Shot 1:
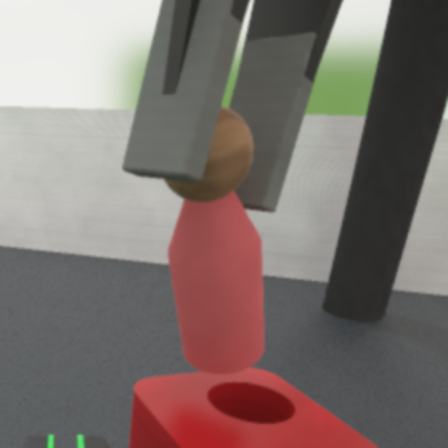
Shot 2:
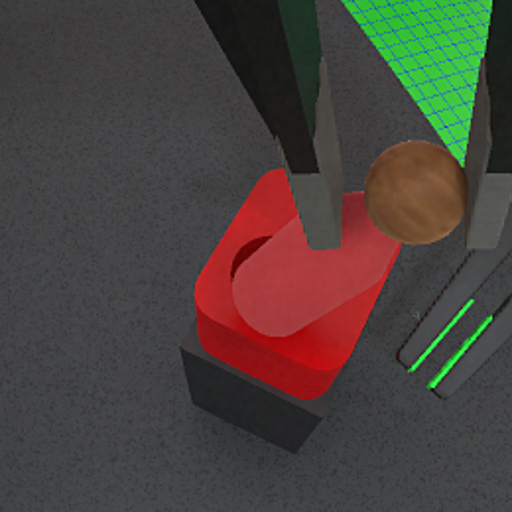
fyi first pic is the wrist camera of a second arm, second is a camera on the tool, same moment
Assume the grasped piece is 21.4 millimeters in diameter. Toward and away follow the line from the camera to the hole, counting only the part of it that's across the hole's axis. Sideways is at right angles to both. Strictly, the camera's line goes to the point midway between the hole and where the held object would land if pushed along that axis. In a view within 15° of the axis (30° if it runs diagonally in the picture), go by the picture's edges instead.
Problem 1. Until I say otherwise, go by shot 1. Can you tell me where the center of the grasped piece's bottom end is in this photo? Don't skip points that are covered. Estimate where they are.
(222, 347)

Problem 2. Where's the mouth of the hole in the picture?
(250, 401)

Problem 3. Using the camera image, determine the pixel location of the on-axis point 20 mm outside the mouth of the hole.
(263, 332)

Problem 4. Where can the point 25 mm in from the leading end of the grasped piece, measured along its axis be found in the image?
(215, 273)

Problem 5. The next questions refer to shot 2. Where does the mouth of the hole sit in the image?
(272, 273)

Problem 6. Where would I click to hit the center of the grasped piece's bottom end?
(270, 296)

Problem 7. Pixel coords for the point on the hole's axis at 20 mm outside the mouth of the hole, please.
(279, 239)

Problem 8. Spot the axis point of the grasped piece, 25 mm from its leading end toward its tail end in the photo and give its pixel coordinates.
(325, 256)

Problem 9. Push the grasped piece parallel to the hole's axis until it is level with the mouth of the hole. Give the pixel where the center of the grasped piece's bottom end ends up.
(267, 312)

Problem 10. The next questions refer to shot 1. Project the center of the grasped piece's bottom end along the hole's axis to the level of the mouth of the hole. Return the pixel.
(216, 384)

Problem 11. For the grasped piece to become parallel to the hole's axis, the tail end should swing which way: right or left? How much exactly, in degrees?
Right, 9.5 degrees

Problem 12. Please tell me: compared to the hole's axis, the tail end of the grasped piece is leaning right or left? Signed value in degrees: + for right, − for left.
-9.5

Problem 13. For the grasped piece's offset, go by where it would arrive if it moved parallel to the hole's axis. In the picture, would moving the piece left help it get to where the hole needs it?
No

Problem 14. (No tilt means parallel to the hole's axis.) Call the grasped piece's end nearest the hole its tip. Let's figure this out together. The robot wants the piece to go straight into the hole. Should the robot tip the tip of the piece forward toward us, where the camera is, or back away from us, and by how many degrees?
Forward toward us, 21.9 degrees.

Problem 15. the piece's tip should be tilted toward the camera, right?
yes

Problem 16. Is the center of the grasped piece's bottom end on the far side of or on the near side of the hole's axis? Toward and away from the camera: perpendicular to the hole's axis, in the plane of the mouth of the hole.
Far side

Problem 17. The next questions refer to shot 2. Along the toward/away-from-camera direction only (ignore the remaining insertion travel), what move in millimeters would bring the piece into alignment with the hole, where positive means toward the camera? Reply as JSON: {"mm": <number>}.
{"mm": -11.2}

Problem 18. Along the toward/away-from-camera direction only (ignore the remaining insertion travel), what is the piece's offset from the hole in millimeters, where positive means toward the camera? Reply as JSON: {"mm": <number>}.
{"mm": 11.2}
